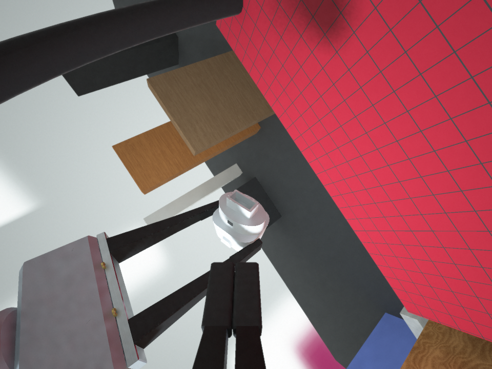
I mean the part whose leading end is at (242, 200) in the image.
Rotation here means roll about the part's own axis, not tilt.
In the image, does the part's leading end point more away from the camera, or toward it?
Toward
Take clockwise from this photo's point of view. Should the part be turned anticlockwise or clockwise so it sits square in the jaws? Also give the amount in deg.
Clockwise, 17 degrees
